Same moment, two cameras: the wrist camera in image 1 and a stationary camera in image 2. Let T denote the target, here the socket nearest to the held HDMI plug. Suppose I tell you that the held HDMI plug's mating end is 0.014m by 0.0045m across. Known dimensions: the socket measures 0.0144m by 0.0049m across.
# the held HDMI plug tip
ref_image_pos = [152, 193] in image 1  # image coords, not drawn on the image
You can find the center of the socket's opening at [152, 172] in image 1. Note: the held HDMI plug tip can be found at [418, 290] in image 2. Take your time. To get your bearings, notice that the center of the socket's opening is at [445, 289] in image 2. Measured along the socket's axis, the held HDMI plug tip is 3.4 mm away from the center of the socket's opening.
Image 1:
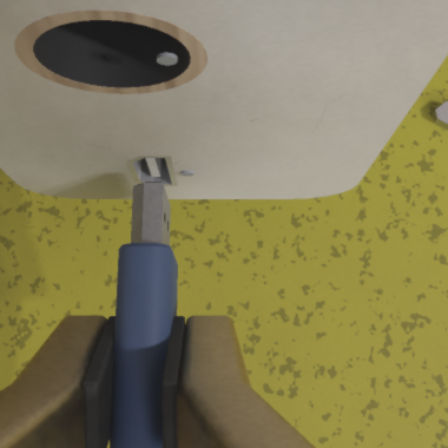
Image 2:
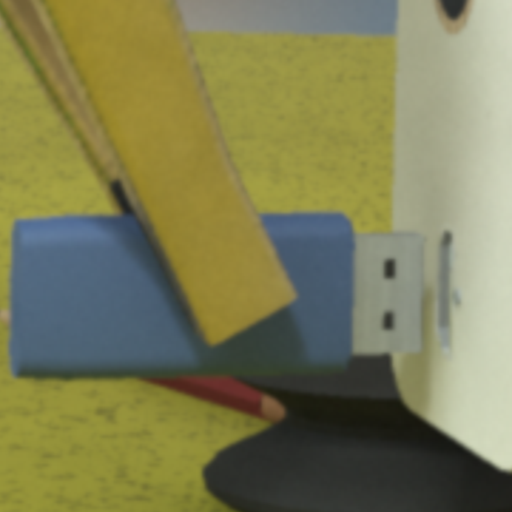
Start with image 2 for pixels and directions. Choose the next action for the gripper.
It's lined up and straight, so push it straight in.
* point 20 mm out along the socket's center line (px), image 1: [148, 307]
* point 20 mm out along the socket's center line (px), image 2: [283, 293]
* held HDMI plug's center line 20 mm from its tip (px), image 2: [255, 294]
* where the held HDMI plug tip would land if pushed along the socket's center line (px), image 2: [445, 290]
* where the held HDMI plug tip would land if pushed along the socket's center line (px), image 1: [152, 172]
